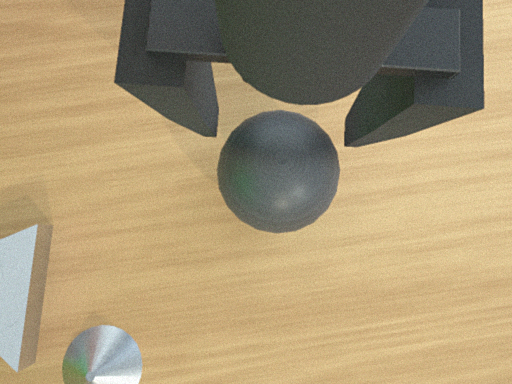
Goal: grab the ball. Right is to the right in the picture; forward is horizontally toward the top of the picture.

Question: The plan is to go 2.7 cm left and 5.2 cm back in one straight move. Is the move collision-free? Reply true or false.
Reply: false
